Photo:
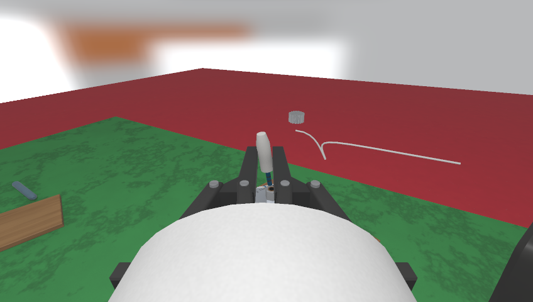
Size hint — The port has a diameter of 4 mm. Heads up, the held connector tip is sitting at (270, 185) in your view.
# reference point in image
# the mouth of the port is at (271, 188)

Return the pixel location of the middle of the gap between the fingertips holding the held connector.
(265, 153)
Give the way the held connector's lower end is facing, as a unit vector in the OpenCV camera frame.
[0.15, 0.87, 0.47]
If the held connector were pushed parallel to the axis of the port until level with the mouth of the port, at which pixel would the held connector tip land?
(270, 190)
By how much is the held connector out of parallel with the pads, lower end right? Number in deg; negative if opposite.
+8
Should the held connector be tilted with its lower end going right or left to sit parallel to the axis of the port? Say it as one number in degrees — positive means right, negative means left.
-8
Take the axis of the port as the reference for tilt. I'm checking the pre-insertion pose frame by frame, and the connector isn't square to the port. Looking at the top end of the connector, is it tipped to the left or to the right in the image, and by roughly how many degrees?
To the left, about 8°
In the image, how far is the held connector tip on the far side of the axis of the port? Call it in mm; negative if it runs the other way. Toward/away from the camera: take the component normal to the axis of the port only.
-1.5
